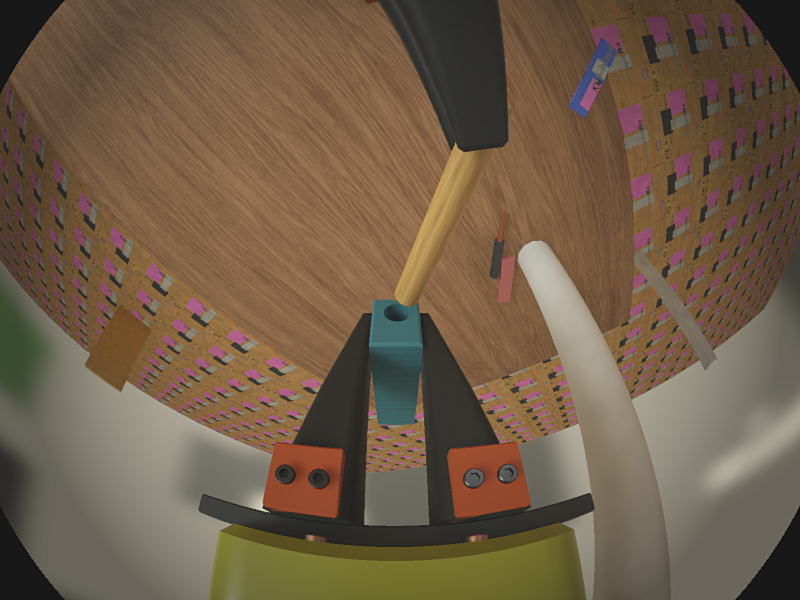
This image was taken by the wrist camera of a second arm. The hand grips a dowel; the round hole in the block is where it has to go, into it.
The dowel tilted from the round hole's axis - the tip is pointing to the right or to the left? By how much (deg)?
15° left
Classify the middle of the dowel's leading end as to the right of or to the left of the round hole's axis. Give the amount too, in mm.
3.7 mm right
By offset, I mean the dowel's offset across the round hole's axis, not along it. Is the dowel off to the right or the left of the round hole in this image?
The right
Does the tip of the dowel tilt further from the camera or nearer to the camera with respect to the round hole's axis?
further
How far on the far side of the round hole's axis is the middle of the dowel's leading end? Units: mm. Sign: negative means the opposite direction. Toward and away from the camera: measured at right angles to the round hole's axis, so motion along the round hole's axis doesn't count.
+2.1
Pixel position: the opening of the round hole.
[397, 312]
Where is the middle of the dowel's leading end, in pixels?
[406, 296]
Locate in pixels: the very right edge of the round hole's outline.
[410, 312]
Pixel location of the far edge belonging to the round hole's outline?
[397, 304]
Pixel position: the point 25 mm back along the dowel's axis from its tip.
[429, 247]
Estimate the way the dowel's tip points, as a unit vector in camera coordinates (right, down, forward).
[-0.27, 0.62, 0.74]
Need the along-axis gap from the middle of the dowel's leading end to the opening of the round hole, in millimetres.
6.6
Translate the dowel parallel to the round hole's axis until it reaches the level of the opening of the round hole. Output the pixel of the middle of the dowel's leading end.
[406, 309]
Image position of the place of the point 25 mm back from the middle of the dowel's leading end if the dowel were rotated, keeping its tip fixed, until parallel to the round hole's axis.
[408, 236]
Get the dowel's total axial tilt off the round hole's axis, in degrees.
19
